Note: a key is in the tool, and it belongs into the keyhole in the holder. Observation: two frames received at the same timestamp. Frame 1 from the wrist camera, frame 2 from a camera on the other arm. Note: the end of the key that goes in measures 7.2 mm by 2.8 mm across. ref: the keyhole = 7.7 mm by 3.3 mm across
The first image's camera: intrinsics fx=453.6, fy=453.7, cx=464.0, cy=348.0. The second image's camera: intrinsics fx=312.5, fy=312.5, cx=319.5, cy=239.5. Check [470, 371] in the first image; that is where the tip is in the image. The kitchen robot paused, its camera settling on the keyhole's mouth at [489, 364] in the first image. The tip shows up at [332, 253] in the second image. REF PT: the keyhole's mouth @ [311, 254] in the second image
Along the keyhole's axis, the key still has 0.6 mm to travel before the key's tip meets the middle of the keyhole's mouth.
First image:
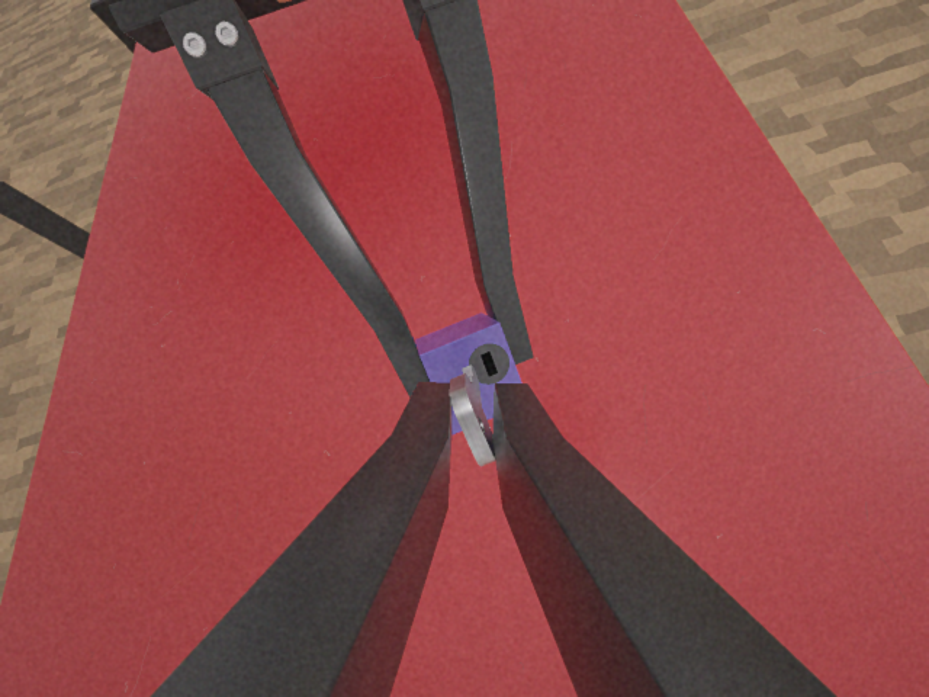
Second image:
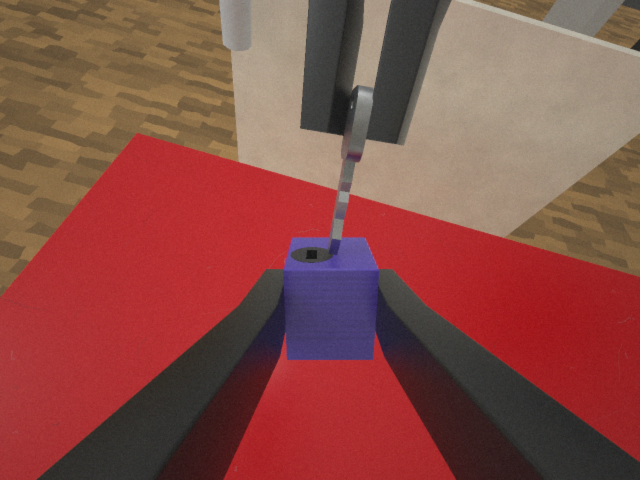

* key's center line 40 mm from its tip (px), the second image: [357, 116]
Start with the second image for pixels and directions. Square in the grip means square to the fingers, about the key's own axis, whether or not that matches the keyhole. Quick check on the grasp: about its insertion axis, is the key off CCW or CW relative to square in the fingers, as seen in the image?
CCW
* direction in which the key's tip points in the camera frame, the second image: [-0.15, 0.94, 0.32]
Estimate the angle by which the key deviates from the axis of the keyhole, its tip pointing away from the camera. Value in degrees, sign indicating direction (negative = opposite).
-0.3
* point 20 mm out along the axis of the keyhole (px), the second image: [311, 190]
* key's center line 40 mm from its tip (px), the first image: [473, 422]
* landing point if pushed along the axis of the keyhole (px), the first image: [470, 371]
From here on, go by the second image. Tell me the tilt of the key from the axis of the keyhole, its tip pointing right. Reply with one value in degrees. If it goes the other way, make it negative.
-8.9
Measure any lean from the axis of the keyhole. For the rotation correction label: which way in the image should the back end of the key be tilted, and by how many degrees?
Left, 8.9°
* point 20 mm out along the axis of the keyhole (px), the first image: [504, 379]
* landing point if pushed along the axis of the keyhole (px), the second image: [332, 254]
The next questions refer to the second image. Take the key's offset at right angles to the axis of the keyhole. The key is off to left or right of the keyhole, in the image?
Right
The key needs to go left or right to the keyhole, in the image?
Left
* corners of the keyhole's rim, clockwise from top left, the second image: [307, 250], [317, 250], [316, 259], [306, 259]
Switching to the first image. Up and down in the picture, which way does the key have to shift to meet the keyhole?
Up
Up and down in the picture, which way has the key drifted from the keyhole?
Down
